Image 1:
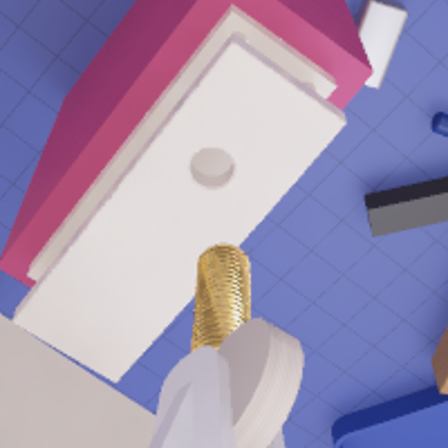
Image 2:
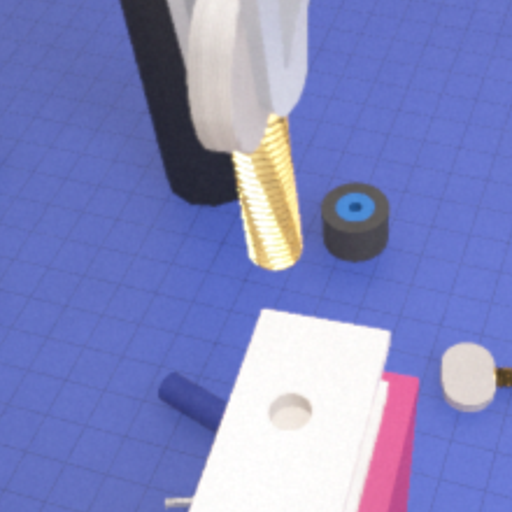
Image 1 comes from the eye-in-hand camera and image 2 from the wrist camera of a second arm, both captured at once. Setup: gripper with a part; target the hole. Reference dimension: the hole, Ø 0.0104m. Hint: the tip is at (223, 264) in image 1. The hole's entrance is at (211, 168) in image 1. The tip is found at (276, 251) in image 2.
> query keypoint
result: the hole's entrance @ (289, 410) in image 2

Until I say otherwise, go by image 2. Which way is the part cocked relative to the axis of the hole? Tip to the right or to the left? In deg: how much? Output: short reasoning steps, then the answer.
Tip at (276, 251)
30 mm back along its center line: (257, 121)
If it were straight, that would be at (259, 122)
The difference has a component of 2.4 px to the left
At about 6.29 px/mm, that's 2.4 / 6.29 = 0.4 mm
Its tail end leans asin(0.4 / 30) = 1° that way, so its tip points to the right
So: right, 1°
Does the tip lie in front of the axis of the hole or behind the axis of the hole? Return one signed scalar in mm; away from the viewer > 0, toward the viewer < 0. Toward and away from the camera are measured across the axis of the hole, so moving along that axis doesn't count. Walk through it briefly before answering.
Image 2: tip at (276, 251), hole at (289, 410)
Image 1: tip at (223, 264), hole at (211, 168)
Let g be the gap along the axis, d the offset away from image 2's camera, and s the offset to the right in image 2
s ≈ 1.8 mm
In image 2 it looks 30.1 mm out along the axis: 0.53 g + 0.85 d - 0.01 s = 30.1
In image 1 it looks 17.9 mm out along the axis: 0.45 g - 0.87 d + 0.2 s = 17.9
Solving: g = 48.7 mm, d = 5.0 mm
So: +5.0
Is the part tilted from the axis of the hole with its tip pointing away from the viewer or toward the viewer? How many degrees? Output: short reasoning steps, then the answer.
If it were straight, the part would be seen about 42° from end-on
It's seen about 43° from end-on
Its tail end leans 43 - 42 = 1° away from the viewer, so its tip points toward the viewer
So: toward, 1°
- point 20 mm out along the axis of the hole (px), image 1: (210, 210)
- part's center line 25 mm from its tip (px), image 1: (221, 344)
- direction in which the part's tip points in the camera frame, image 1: [0.01, -0.38, 0.92]
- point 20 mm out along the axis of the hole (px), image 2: (282, 361)
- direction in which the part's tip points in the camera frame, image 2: [0.05, 0.50, 0.86]
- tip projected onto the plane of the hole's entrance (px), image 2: (295, 392)
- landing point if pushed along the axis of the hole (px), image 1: (224, 152)
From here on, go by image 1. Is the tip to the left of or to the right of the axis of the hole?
right
